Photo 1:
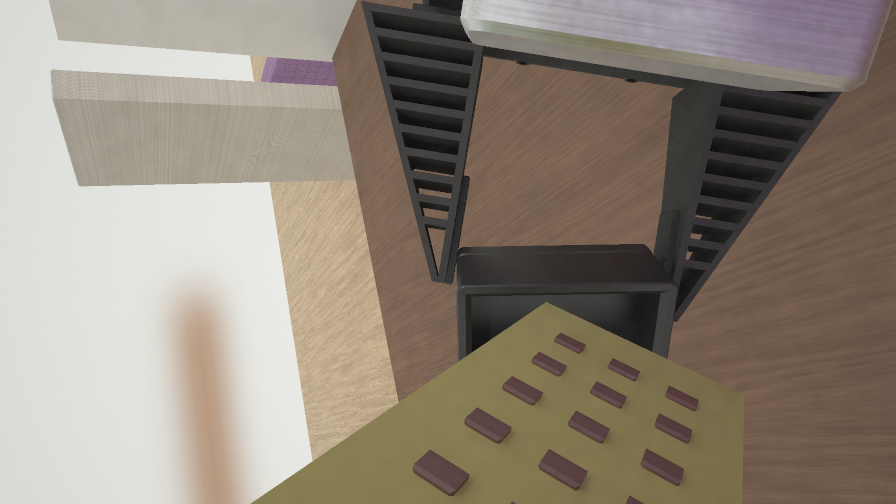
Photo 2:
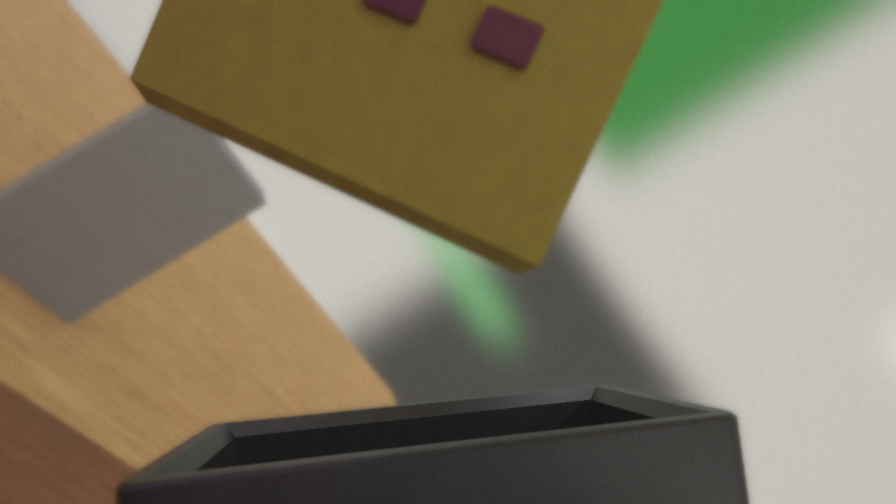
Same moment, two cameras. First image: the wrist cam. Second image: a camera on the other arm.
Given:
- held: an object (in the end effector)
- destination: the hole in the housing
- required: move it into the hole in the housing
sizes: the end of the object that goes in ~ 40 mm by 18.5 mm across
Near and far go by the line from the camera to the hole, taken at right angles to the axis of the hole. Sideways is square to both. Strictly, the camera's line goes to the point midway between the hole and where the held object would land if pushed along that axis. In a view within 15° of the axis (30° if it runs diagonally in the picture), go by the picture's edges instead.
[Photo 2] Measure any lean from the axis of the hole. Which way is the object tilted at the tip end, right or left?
Left
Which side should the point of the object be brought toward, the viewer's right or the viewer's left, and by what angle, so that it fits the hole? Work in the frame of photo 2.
The viewer's right, 28°
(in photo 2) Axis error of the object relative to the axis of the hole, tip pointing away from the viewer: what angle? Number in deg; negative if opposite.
14
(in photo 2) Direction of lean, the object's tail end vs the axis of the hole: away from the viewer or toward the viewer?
Toward
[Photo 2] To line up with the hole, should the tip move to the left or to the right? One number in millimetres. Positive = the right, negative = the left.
7
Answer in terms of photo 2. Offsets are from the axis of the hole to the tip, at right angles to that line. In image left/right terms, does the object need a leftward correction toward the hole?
No
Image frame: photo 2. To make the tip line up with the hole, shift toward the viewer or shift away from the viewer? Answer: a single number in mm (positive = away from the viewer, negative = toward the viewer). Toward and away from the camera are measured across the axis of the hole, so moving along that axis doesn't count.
5
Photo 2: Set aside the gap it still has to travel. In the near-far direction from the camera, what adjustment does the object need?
Move it farther from the camera.
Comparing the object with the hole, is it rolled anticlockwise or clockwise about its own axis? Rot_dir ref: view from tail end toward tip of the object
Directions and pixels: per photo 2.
Clockwise
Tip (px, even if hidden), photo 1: (622, 383)
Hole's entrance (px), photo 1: (564, 339)
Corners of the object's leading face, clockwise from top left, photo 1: (551, 309), (733, 395), (697, 463), (527, 372)
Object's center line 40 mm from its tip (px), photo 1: (565, 480)
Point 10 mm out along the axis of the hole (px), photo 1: (571, 364)
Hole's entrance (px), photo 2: (433, 418)
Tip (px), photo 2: (351, 194)
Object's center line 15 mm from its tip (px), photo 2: (412, 56)
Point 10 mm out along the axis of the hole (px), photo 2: (427, 324)
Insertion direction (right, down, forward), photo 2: [0.08, 0.99, -0.13]
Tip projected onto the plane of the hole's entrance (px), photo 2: (364, 434)
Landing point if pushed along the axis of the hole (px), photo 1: (595, 322)
